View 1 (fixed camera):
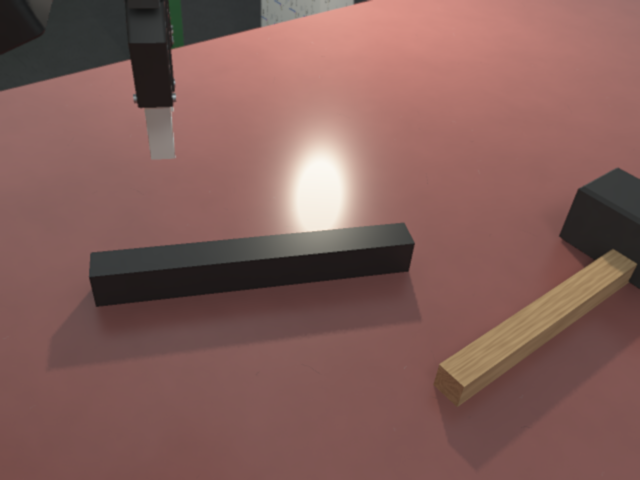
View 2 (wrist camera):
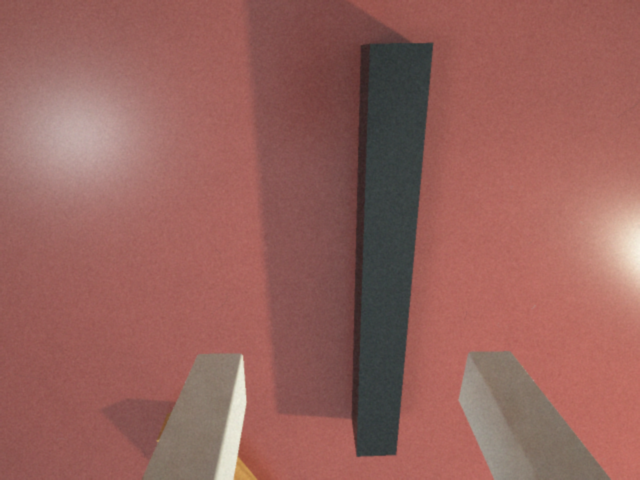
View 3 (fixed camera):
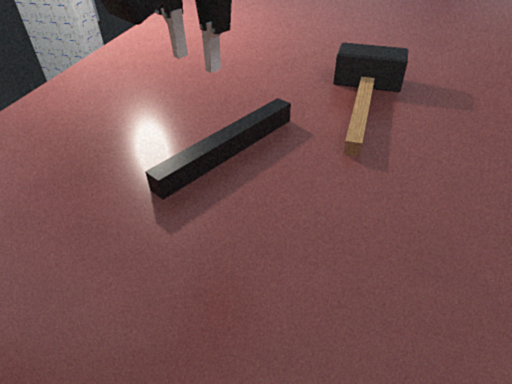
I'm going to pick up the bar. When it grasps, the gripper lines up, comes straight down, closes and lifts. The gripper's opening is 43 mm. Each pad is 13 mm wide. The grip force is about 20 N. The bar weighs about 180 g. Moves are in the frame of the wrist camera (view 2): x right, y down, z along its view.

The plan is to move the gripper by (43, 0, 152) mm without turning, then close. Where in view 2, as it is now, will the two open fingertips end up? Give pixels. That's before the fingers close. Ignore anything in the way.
(370, 288) and (446, 288)

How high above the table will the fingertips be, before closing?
19 mm

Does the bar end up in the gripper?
No.

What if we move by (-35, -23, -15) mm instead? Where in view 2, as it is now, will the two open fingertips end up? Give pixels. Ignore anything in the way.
(4, 264) and (276, 264)
